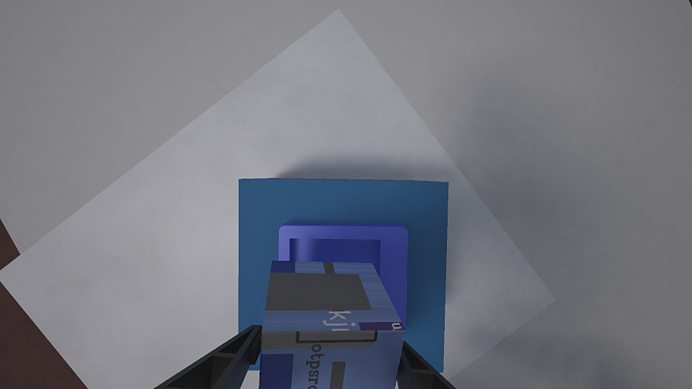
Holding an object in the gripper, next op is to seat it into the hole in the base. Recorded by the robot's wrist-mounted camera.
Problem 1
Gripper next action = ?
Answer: Swing the object's rear end 10 degrees to the left and 12 degrees nearer to the camera, pivoting on its leading end. Turn it 4 degrees anticlockwise, as seen from its rear end. Move the object 7.0 mm to the right and 4.5 mm nearer to the camera. Then slide it straight in.

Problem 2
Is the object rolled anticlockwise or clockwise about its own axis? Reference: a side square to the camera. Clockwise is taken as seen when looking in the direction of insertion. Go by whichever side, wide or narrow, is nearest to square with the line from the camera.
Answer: clockwise
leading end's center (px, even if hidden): [318, 305]
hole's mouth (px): [334, 283]
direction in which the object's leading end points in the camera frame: [-0.15, -0.25, 0.96]
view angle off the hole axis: 19 degrees
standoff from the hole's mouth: 21.2 mm
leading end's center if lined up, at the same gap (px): [333, 298]
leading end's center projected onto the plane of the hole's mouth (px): [321, 290]
